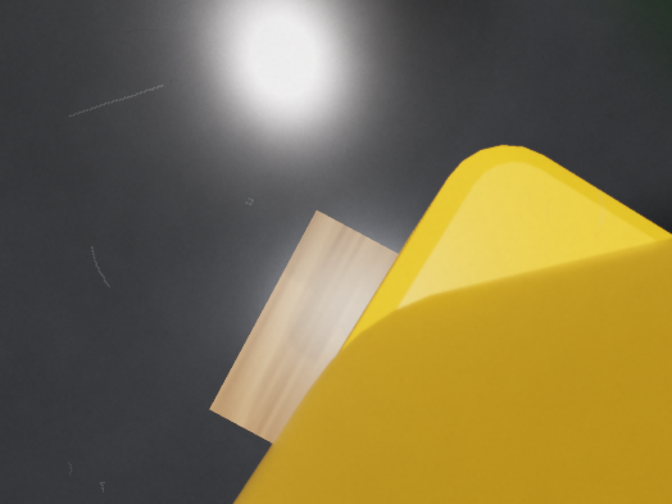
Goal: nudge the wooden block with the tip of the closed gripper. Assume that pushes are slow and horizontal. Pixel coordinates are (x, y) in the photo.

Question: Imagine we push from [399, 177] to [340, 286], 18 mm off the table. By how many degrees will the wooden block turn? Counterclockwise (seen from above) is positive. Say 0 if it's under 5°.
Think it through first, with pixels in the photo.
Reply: In the photo, it goes mostly down.
The center of mass is at [314, 334].
The push's line passes through the center of mass.
Pushing down, through the center of mass, slides it with almost no turn.
Answer: 0
